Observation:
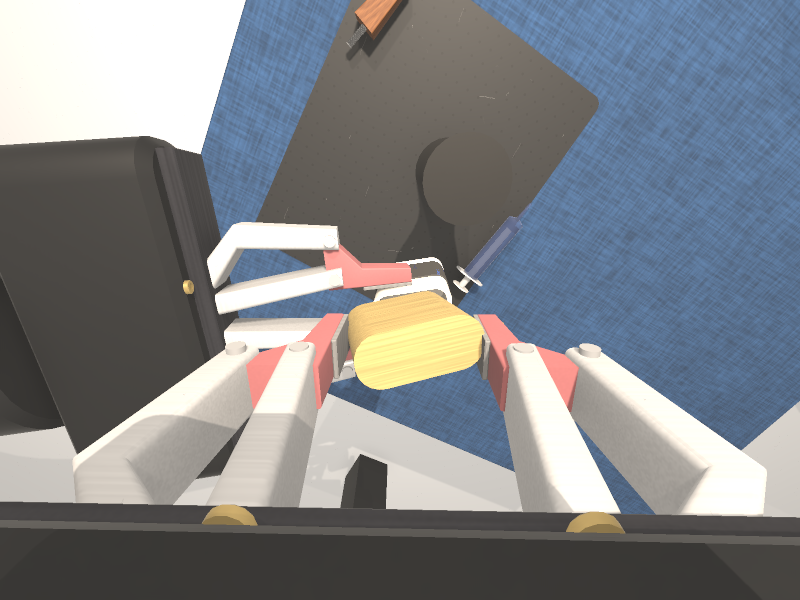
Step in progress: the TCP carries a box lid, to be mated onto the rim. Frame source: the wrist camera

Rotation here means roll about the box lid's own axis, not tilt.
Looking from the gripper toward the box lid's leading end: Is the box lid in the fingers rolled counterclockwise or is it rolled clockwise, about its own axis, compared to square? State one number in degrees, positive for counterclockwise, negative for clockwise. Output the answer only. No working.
9
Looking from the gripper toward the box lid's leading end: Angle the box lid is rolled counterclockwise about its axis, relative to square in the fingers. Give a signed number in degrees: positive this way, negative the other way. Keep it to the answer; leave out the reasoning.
9
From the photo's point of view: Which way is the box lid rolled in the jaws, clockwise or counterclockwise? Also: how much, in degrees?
Counterclockwise, 9°
